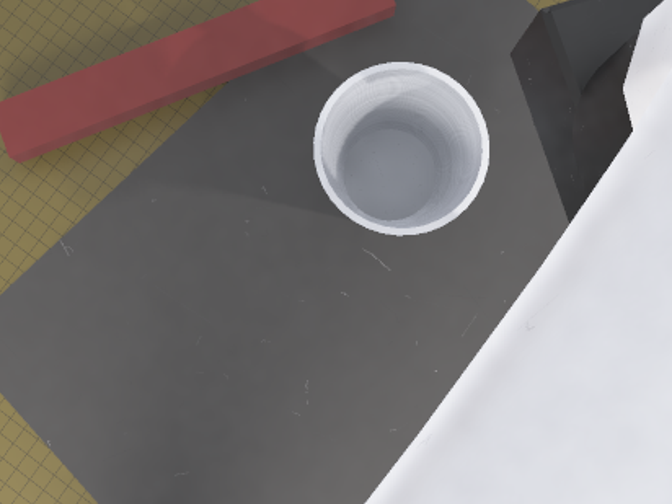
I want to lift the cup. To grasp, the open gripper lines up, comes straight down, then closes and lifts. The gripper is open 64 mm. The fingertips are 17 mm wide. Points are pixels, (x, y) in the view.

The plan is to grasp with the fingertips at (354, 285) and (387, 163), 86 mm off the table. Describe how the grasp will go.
It's held firmly, and lifts cleanly.
